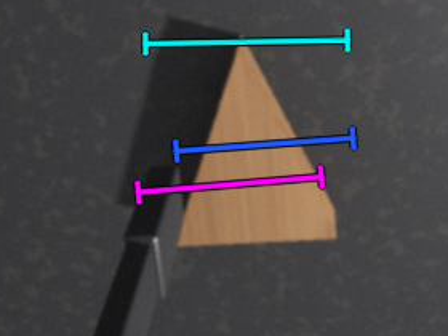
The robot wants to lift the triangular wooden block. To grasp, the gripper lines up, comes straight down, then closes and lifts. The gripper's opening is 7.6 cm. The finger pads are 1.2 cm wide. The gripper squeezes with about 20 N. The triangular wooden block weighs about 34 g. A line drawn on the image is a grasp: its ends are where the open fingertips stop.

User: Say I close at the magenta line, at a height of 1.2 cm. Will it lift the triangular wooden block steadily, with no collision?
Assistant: Yes
